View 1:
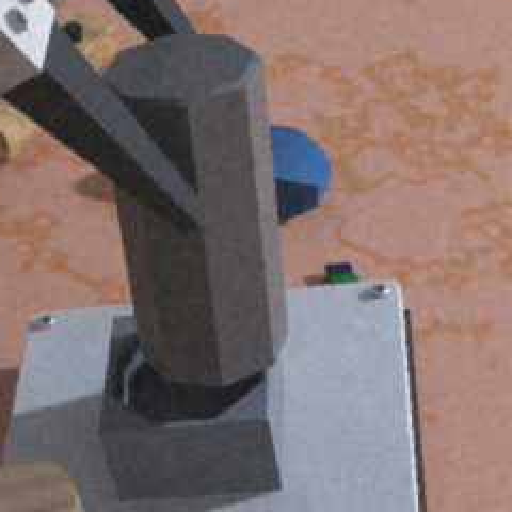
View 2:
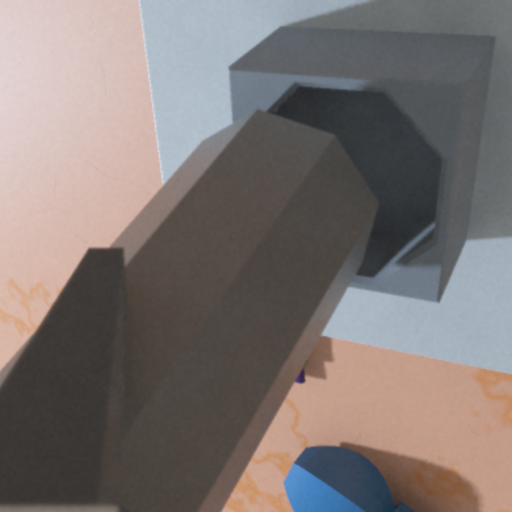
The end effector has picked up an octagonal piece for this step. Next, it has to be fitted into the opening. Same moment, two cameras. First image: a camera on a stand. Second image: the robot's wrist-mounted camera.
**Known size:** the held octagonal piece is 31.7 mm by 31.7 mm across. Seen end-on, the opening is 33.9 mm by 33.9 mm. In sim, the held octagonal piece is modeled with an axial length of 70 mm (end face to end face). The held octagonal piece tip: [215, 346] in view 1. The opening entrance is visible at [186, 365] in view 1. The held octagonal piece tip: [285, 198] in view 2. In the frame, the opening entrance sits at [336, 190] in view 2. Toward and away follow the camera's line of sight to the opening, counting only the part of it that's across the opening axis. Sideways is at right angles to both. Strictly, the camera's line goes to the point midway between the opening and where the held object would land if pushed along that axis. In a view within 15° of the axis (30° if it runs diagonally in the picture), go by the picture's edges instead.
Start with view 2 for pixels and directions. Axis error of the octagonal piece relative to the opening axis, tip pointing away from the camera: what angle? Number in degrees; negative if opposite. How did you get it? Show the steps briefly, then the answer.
If it were straight, the octagonal piece would be seen about 34° from end-on
It's seen about 42° from end-on
Its back end leans 42 - 34 = 8° away from the camera, so its tip points toward the camera
Answer: -8
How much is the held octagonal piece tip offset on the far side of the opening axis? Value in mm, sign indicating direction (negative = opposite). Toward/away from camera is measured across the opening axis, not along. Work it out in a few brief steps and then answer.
View 2: tip at [285, 198], opening at [336, 190]
View 1: tip at [215, 346], opening at [186, 365]
Let g be the gap along the axis, d the offset away from view 2's camera, and s the offset to the right in view 2
s ≈ -6.0 mm
In view 2 it looks 6.1 mm out along the axis: 0.52 g + 0.86 d + 0.04 s = 6.1
In view 1 it looks 7.3 mm across the axis (right is positive): 0.74 d - 0.68 s = 7.3
Solving: g = 5.0 mm, d = 4.4 mm
Answer: 4.4
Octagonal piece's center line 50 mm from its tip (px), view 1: [190, 154]
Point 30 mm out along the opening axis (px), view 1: [163, 268]
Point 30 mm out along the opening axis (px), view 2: [271, 278]
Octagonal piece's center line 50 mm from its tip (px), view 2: [138, 406]
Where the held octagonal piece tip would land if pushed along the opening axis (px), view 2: [296, 186]
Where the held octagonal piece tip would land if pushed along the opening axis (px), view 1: [218, 361]
